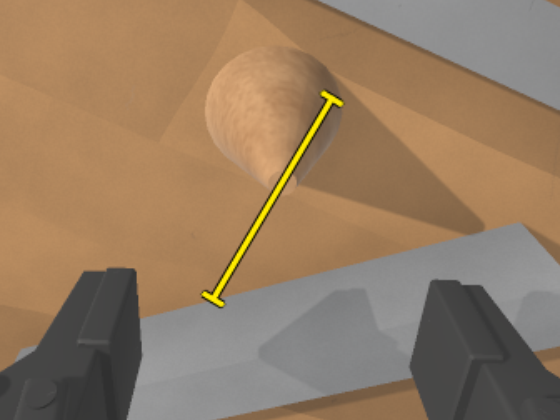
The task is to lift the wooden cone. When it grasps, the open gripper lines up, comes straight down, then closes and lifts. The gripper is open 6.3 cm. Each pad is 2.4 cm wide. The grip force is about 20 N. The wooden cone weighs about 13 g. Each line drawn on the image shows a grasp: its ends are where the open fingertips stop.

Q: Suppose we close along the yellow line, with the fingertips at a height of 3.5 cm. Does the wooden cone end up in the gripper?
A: Yes
